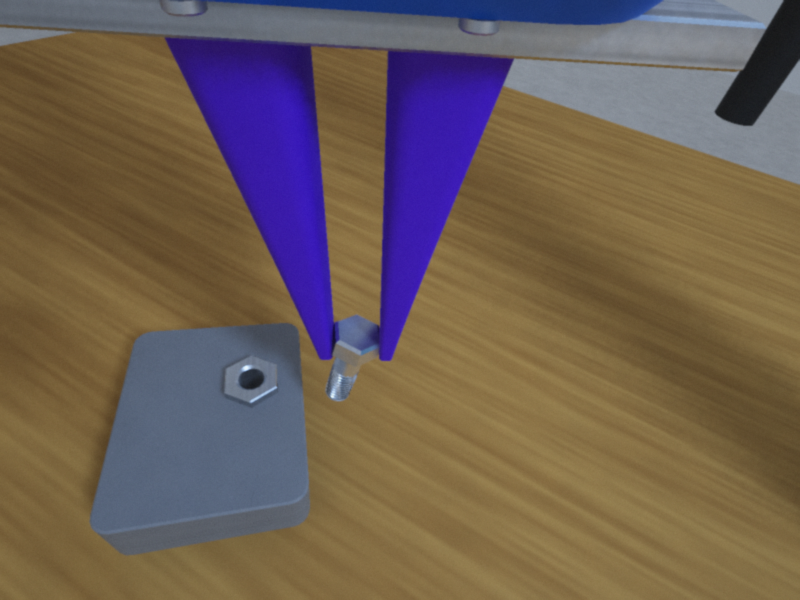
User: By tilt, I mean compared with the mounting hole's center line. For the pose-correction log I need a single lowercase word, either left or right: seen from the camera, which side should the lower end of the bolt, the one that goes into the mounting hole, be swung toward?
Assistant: right
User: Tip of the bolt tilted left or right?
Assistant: Left
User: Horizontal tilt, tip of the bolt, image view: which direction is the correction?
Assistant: Right
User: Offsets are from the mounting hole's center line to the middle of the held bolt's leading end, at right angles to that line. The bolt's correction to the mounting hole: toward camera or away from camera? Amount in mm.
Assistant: Away from camera, 16.0 mm.
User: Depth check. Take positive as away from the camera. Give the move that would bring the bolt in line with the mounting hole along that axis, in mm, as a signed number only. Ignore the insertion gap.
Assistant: +16.0
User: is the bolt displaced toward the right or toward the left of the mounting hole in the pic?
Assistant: toward the right
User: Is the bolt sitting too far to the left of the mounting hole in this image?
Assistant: No
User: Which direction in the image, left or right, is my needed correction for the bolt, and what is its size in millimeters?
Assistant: Left, 26.8 mm
